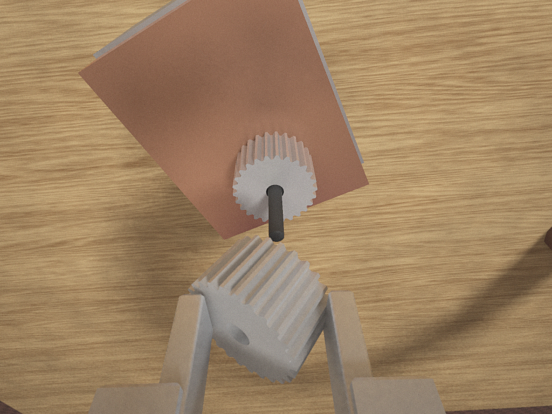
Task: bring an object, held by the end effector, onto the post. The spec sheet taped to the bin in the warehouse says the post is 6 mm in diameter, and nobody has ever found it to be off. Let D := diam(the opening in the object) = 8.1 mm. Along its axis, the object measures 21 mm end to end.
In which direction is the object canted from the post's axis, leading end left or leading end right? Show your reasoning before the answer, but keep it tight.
Leading end at (278, 283)
20 mm back along its center line: (239, 332)
If it were straight, that would be at (280, 345)
The difference has a component of 41.6 px left
At about 3.67 px/mm, that's 41.6 / 3.67 = 11.3 mm
Its back end leans asin(11.3 / 20) = 34° that way, so its leading end points right
Final answer: right

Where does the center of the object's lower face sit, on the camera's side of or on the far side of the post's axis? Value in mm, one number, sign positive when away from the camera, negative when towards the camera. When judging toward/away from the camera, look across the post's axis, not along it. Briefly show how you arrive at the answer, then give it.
Leading end at (278, 283), post at (276, 237)
Gap along the axis ≈ 23.5 mm
Pushed straight on, it lands at (276, 231)
Its miss has a component of 6.1 px towards the camera
Scale that way ≈ 1.89 px/mm
Offset = 6.1 / 1.89 = 3.2 mm
Final answer: -3.2

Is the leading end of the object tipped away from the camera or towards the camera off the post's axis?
away
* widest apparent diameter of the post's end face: 14 px
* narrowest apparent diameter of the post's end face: 9 px
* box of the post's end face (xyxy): [269, 232, 283, 242]
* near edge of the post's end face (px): (276, 232)
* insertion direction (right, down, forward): [-0.02, -0.65, 0.76]
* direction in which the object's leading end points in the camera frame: [0.55, -0.52, 0.65]
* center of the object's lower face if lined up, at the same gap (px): (278, 289)
